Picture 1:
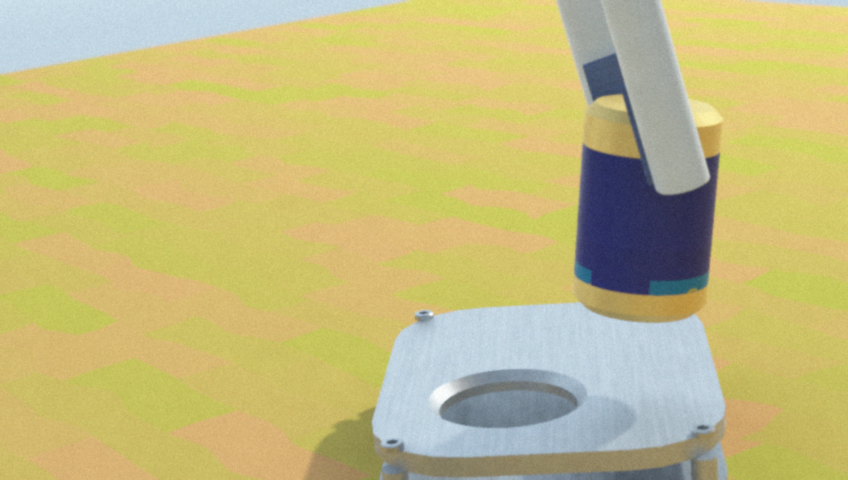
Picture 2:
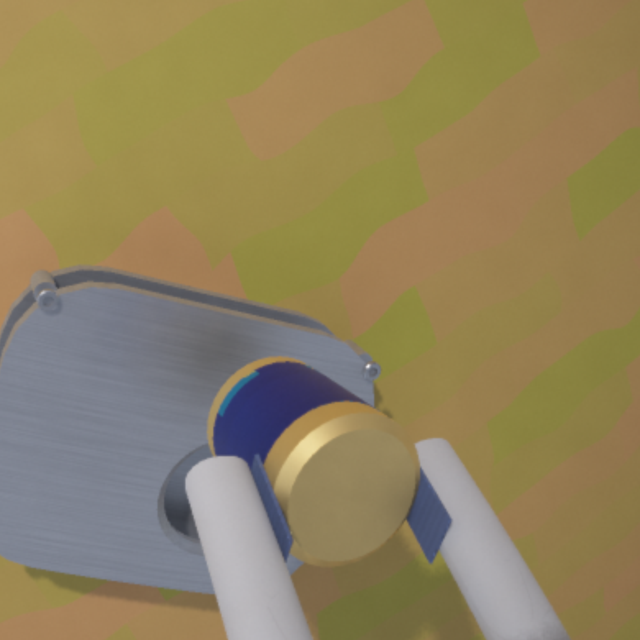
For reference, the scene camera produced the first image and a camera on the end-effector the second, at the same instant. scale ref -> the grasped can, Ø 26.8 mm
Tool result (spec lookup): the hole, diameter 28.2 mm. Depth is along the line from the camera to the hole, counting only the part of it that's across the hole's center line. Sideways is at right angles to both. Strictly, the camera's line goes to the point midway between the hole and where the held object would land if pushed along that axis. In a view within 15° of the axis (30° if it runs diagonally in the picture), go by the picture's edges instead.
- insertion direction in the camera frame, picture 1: [0.08, 0.96, 0.27]
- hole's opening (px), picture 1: [507, 397]
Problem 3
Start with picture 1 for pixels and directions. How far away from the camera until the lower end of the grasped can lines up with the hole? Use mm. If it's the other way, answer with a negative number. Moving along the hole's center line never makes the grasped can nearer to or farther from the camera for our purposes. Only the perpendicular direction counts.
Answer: -5
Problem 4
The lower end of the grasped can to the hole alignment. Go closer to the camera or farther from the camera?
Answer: closer
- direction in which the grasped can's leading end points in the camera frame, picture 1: [-0.04, 0.97, 0.26]
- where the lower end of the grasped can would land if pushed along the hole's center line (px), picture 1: [642, 380]
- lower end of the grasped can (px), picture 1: [638, 305]
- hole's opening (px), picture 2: [225, 498]
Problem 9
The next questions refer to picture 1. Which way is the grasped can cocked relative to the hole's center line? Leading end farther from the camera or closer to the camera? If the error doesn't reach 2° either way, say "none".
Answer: none
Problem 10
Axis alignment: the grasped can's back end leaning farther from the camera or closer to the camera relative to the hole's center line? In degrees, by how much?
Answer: 1.2° farther
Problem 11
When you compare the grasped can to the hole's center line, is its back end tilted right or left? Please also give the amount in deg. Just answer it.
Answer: 6.9° right
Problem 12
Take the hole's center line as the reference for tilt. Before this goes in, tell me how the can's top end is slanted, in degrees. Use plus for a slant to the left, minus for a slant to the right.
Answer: -6.9°
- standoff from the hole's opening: 16 mm
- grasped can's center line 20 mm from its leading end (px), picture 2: [304, 452]
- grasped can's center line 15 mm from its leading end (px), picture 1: [644, 233]
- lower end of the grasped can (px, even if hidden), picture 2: [267, 418]
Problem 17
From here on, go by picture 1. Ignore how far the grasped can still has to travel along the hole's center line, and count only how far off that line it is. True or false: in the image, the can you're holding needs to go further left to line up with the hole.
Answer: True
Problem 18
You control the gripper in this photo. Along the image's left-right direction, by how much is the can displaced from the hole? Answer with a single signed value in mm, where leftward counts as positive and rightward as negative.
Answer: -27 mm
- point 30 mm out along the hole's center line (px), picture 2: [264, 572]
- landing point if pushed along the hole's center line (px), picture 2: [244, 387]
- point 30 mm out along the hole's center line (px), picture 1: [497, 255]
